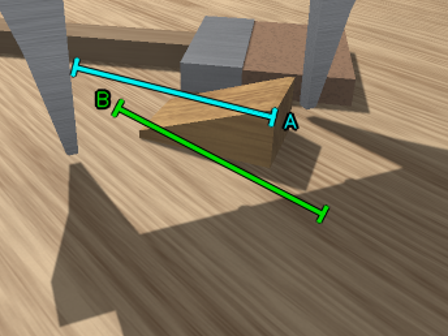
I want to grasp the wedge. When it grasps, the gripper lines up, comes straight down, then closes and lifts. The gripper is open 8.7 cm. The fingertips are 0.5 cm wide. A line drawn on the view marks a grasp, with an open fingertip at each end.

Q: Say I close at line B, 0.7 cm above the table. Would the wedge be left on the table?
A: Yes.
